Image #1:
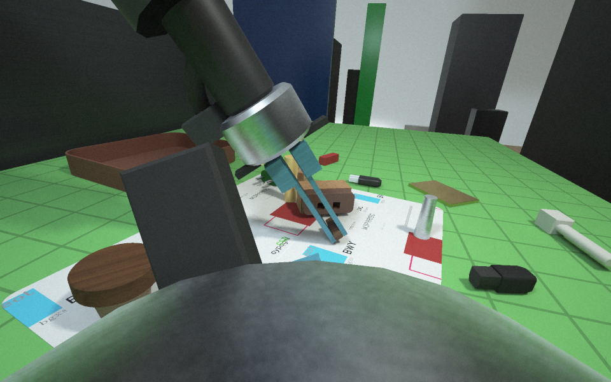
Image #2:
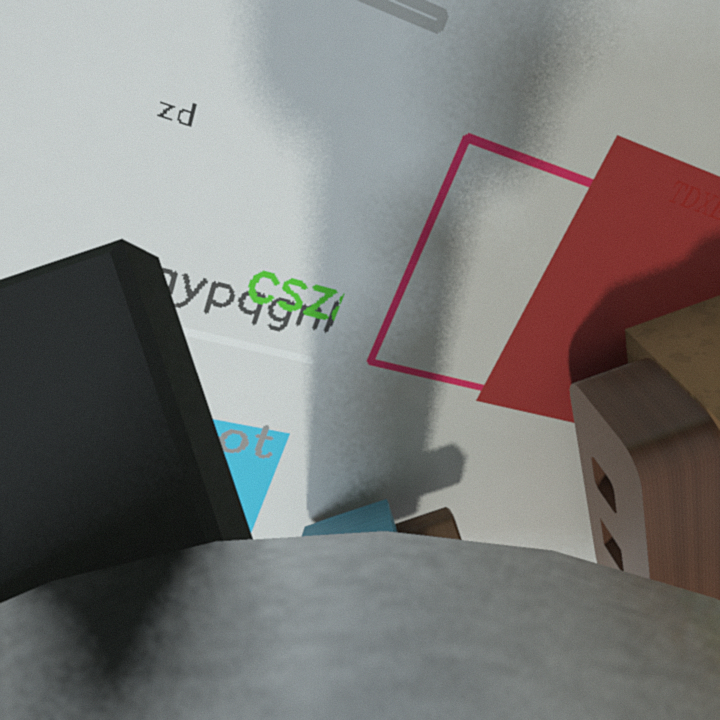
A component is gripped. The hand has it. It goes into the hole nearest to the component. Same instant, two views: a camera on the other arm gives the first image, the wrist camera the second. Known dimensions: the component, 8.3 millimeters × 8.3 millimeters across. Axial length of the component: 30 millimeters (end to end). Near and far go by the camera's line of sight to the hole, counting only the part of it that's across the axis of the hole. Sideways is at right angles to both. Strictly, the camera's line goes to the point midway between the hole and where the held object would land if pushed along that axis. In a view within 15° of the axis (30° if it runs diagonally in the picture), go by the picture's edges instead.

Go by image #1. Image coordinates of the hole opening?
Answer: (321, 206)
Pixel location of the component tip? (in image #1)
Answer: (329, 220)
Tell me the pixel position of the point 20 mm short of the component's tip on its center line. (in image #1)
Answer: (335, 230)
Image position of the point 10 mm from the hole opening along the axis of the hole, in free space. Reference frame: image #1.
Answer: (323, 210)
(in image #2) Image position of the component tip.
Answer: (457, 529)
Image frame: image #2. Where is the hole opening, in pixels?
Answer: (603, 484)
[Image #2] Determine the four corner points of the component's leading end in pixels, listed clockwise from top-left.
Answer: (448, 507), (453, 515), (466, 552), (460, 541)
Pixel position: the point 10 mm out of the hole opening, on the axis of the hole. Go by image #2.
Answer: (552, 503)
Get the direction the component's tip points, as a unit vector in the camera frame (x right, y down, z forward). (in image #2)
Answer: [0.95, -0.32, 0.00]
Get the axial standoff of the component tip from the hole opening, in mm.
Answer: 28
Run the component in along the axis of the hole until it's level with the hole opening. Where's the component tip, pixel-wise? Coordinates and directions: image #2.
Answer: (595, 480)
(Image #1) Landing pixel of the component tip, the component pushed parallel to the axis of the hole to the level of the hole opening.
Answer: (322, 209)
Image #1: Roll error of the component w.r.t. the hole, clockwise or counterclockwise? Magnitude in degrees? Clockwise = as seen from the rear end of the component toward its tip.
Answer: 33° counterclockwise
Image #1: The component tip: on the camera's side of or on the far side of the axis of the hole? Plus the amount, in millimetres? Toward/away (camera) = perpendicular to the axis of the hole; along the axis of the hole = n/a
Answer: 4 mm to the far side
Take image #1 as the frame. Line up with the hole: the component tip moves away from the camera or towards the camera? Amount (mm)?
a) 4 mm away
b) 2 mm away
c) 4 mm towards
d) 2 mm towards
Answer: c
